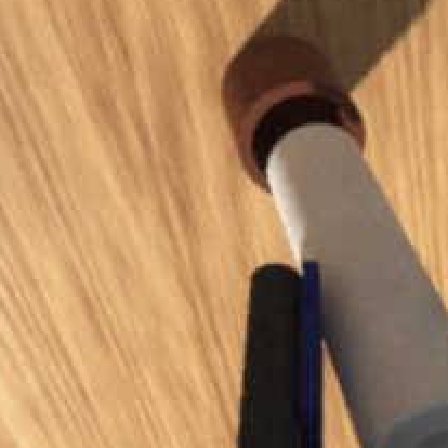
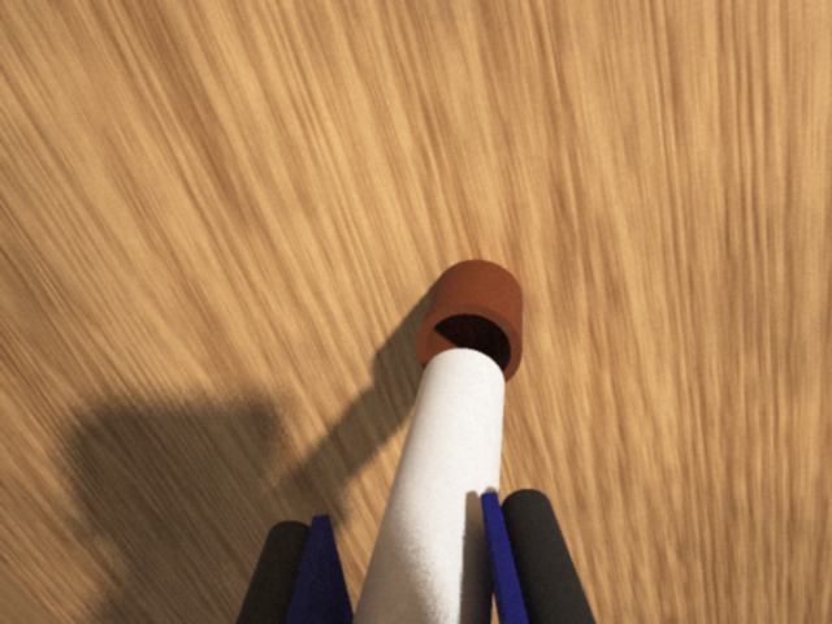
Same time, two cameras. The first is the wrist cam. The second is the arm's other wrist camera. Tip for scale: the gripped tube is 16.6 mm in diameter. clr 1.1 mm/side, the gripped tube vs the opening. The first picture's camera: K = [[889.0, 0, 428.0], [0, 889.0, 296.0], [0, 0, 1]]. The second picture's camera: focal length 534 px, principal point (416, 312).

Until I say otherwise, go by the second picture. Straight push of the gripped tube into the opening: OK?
Yes. It's lined up and straight, so guide it straight in.
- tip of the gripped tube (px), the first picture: (315, 168)
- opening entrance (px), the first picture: (303, 143)
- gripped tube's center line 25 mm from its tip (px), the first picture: (349, 245)
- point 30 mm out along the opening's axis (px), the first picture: (340, 226)
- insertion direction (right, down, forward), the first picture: [-0.30, -0.56, 0.77]
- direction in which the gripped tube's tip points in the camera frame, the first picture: [-0.30, -0.57, 0.77]
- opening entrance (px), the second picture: (468, 350)
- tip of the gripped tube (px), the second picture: (463, 383)
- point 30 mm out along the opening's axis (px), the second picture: (451, 444)
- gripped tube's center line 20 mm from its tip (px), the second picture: (451, 452)
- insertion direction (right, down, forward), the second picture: [0.18, -0.47, 0.86]
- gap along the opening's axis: 11 mm
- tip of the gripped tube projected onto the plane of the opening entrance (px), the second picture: (468, 353)
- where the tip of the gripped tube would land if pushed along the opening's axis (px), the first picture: (302, 140)
